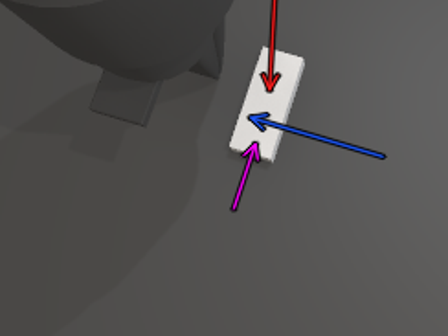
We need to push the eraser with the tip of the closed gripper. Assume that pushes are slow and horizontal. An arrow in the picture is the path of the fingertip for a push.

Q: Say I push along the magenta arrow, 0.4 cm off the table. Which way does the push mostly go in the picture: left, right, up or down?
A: up

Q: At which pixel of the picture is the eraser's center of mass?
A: (268, 104)

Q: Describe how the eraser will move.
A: It slides along with almost no turn.
